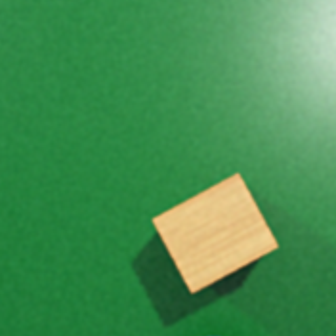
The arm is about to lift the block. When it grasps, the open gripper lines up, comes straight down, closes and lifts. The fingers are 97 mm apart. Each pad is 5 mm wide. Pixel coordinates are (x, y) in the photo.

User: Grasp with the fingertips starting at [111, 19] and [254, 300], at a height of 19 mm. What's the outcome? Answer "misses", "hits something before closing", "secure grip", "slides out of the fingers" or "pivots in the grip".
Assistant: secure grip
